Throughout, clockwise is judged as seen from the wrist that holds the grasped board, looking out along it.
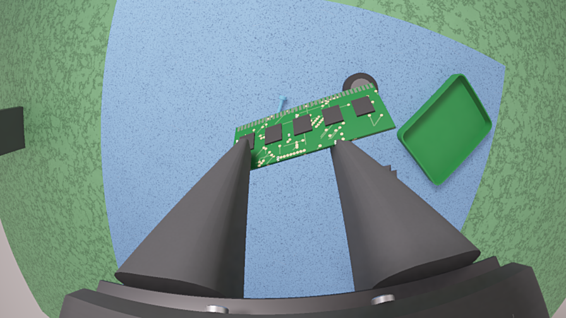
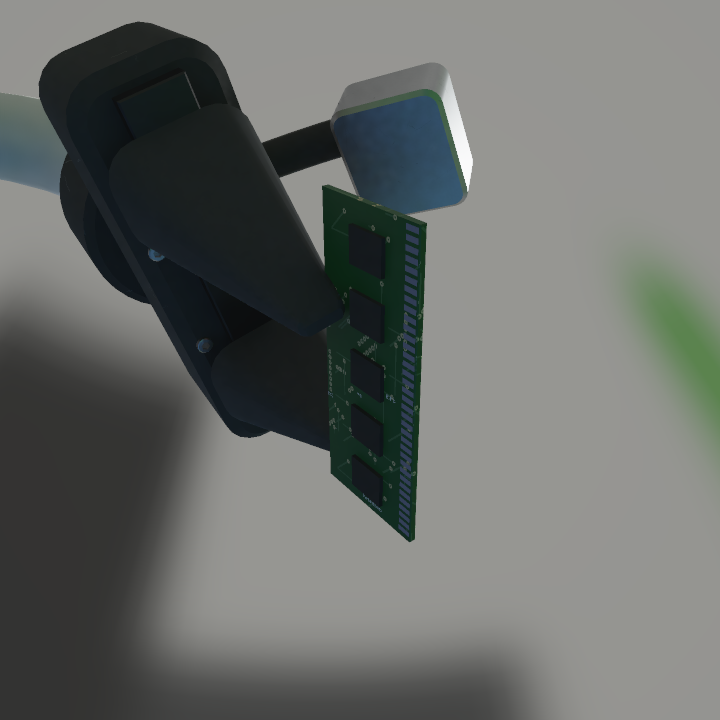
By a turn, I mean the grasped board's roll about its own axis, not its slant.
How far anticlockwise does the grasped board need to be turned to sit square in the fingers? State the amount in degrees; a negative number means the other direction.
-18

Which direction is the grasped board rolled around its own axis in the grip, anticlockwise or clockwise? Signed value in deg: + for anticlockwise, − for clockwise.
18
